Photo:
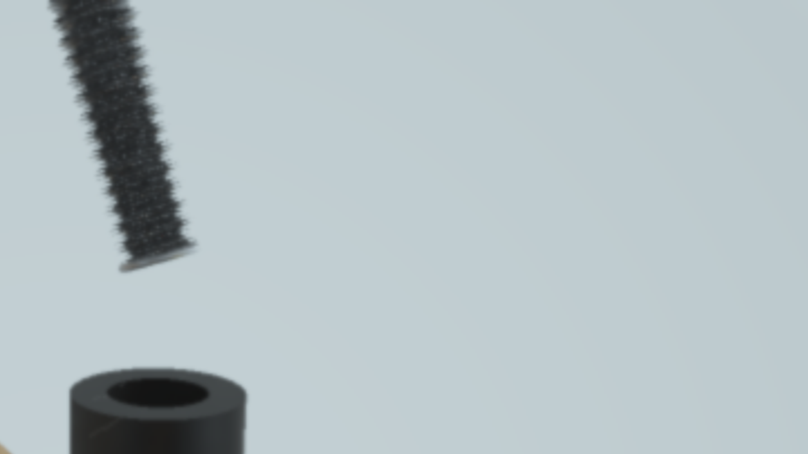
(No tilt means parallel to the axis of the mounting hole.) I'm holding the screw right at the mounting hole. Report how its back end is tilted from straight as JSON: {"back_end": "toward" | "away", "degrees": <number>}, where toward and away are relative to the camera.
{"back_end": "away", "degrees": 12}
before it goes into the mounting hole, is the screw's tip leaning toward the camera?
yes
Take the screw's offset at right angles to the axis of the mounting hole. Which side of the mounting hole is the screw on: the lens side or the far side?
the lens side
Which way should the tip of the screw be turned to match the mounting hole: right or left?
Left
